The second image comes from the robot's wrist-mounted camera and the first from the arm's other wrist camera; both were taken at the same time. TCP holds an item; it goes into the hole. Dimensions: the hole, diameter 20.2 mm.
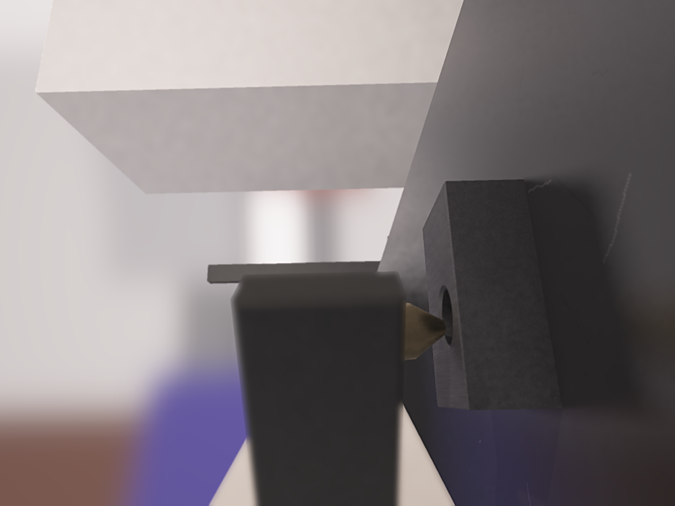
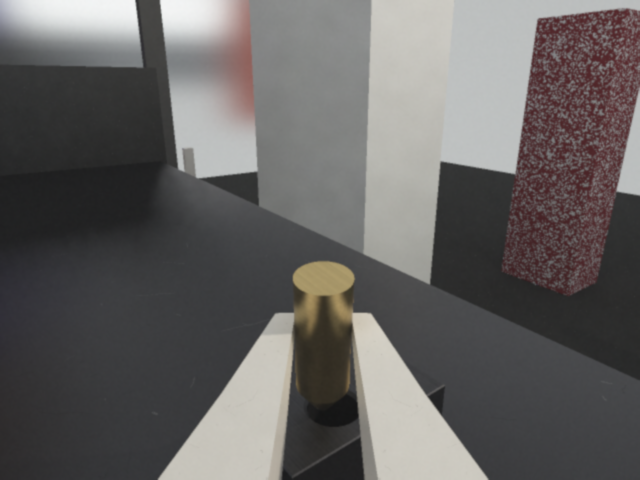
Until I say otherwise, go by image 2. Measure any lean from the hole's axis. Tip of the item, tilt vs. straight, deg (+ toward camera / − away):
-9.6°
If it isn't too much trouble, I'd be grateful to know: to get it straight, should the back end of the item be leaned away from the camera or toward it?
Away
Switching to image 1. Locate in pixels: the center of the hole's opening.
(444, 316)
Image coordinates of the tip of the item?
(442, 327)
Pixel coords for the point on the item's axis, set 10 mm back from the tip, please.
(415, 330)
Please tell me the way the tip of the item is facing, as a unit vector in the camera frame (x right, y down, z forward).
[0.99, -0.07, 0.15]
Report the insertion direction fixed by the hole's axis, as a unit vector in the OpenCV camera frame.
[1.00, -0.02, -0.01]
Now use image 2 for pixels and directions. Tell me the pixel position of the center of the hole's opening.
(333, 405)
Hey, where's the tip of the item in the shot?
(322, 404)
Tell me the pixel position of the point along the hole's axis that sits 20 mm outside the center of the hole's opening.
(333, 361)
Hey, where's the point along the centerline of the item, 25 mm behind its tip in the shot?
(322, 355)
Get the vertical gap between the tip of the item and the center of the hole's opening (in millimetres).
0.6 mm
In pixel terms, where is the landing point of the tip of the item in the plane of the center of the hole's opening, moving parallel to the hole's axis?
(322, 406)
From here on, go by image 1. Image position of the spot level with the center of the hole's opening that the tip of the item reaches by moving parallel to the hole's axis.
(444, 327)
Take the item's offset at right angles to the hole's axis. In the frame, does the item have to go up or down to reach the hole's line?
It has to go up in the frame.
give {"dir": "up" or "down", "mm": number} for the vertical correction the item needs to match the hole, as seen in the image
{"dir": "up", "mm": 3.7}
